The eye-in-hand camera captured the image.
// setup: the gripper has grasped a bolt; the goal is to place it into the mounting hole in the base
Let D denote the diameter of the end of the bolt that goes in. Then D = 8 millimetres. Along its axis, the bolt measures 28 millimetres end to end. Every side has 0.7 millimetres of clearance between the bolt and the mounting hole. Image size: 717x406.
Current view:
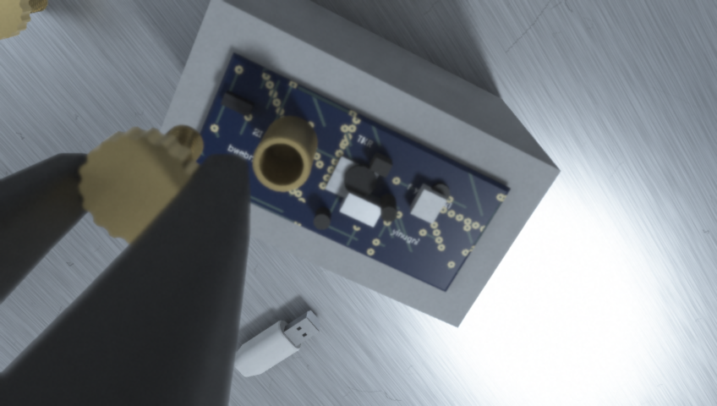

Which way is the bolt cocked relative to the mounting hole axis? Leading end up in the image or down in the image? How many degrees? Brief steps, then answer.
Leading end at (184, 143)
20 mm back along its center line: (153, 176)
If it were straight, that would be at (153, 176)
The difference has a component of 0.0 px up in the image
At about 5.45 px/mm, that's 0.0 / 5.45 = 0.0 mm
Its rear end leans asin(0.0 / 20) = 0° that way
Final answer: 0°
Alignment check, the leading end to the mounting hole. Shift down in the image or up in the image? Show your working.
Leading end at (184, 143), mounting hole at (281, 164)
Gap along the axis ≈ 1.6 mm
Pushed straight in, it lands at (187, 140)
Its miss has a component of 23.3 px up in the image
Scale that way ≈ 4.64 px/mm
Offset = 23.3 / 4.64 = 5.0 mm
Final answer: Down
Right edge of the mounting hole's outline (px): (303, 164)
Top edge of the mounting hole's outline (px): (280, 143)
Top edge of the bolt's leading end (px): (182, 124)
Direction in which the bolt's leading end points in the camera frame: [0.02, -0.37, 0.93]
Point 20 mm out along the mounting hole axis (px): (266, 200)
